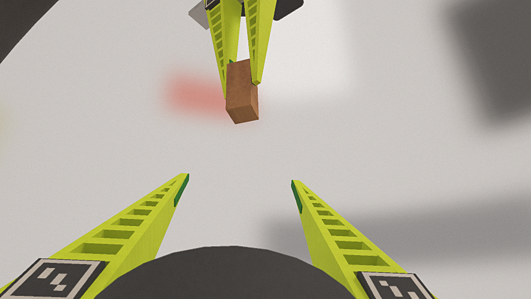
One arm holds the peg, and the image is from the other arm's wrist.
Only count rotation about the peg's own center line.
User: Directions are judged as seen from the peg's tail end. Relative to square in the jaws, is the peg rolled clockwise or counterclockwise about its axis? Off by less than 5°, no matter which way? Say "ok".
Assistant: counterclockwise

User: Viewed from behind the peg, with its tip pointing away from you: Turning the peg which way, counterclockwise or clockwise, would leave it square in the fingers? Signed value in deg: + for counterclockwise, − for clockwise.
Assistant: -22

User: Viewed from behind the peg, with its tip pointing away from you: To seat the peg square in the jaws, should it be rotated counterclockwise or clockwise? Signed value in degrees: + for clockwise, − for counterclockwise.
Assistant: 22
